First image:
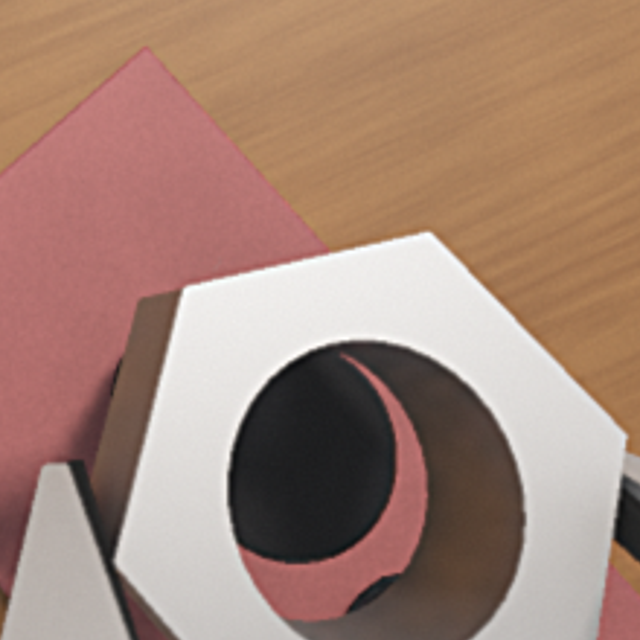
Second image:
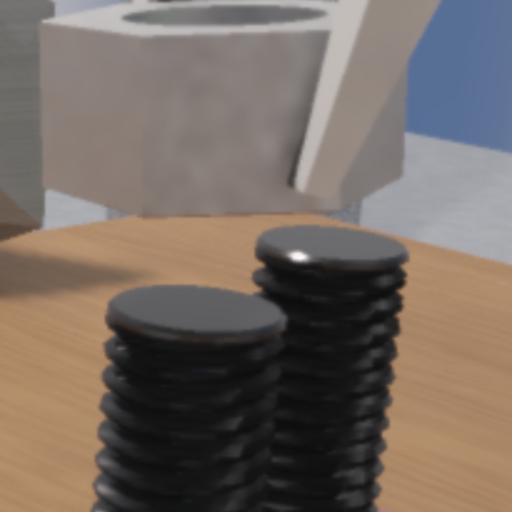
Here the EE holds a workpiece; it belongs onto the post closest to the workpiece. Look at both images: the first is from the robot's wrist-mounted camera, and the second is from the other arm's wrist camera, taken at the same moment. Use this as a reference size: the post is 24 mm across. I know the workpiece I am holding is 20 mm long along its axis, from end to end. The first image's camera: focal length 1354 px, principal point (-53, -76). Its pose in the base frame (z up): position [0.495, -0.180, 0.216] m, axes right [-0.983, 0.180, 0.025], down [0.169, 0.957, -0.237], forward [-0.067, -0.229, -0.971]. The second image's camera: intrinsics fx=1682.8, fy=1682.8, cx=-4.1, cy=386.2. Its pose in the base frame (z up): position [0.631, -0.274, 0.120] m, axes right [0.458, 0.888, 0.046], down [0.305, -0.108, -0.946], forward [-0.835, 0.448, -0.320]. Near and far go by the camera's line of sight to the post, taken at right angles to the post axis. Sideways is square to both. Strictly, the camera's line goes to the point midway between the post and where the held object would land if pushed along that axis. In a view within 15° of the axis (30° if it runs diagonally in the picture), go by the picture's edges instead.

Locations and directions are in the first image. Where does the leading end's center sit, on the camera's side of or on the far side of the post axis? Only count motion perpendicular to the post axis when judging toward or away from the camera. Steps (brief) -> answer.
The first image: leading end at (299, 477), post at (294, 450)
The second image: leading end at (222, 183), post at (196, 306)
Let g be the gap along the axis, d the offset away from the first image's camera, and s the offset downward in the first image
s ≈ 2.1 mm
In the first image it looks 1.4 mm out along the axis: 0.29 g + 0.96 d - 0.02 s = 1.4
In the second image it looks 15.5 mm out along the axis: 0.96 g + 0.27 d - 0.01 s = 15.5
Solving: g = 17.2 mm, d = -3.7 mm
Answer: Camera's side

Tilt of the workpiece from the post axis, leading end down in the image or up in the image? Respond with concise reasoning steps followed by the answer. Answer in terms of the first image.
Leading end at (299, 477)
20 mm back along its center line: (375, 497)
If it were straight, that would be at (368, 516)
The difference has a component of 20.6 px up in the image
At about 12.67 px/mm, that's 20.6 / 12.67 = 1.6 mm
Its back end leans asin(1.6 / 20) = 5° that way, so its leading end points down in the image
Answer: Down

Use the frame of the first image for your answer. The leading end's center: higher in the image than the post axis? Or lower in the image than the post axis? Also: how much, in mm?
2.1 mm lower

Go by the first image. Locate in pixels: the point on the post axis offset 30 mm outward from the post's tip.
(388, 499)

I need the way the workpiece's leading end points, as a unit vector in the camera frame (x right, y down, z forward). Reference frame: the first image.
[-0.06, 0.31, 0.95]

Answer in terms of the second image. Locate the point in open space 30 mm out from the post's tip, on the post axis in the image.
(216, 73)

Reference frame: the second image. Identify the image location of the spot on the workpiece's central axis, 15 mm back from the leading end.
(223, 60)

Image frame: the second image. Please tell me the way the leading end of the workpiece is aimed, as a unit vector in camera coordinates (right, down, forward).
[0.03, 0.95, 0.31]

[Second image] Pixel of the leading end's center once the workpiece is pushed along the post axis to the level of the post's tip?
(210, 315)

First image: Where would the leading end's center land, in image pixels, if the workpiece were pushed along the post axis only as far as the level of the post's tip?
(255, 452)

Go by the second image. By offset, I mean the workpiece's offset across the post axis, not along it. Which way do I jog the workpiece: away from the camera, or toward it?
away

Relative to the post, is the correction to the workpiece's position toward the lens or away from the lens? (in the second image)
Away from the lens
